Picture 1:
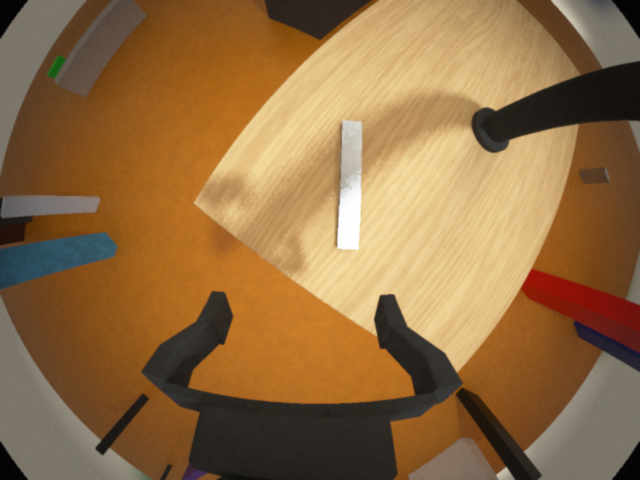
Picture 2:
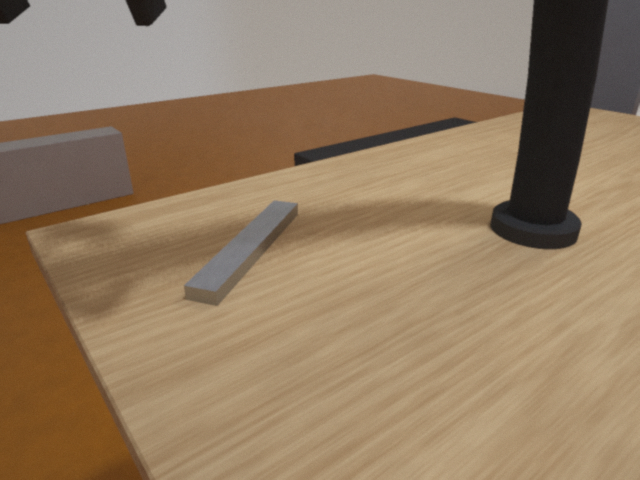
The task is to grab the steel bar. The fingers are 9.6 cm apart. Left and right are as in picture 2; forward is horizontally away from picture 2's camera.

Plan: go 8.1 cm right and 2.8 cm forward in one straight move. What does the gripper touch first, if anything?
Nothing
